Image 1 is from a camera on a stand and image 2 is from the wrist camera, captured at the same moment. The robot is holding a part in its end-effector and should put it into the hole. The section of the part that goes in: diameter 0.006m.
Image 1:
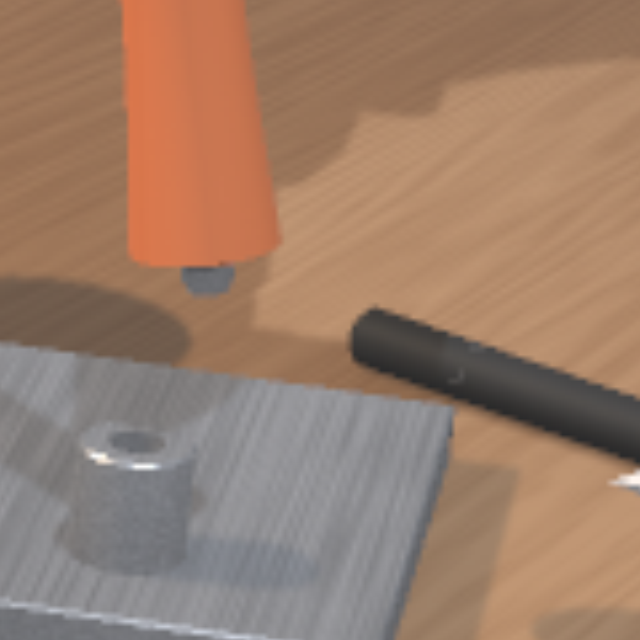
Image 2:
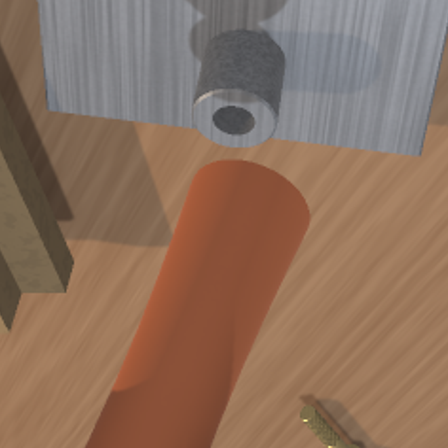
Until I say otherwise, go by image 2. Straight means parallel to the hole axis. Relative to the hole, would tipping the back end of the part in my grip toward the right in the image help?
Yes

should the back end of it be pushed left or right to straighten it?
right

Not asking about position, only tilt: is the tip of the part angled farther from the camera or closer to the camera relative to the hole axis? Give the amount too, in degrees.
2° farther

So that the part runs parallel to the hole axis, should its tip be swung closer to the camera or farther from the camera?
closer

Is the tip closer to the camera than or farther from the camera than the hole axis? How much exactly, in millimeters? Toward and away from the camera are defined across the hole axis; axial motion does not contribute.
8 mm closer

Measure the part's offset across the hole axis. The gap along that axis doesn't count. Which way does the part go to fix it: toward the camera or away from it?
Away from the camera, 8 mm.

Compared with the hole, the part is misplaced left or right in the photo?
Right
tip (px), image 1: (209,290)
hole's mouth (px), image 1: (137,442)
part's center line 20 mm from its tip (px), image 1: (193,119)
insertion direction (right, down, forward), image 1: [-0.08, 0.92, 0.39]
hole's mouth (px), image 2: (233,120)
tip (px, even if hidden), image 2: (260,178)
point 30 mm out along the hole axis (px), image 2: (205,280)
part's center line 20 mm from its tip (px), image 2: (215,286)
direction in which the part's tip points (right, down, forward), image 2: [0.30, -0.60, 0.74]
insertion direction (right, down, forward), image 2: [0.12, -0.67, 0.74]
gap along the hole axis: 17 mm
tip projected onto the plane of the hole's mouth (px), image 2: (273,93)
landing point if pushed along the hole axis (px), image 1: (196,426)
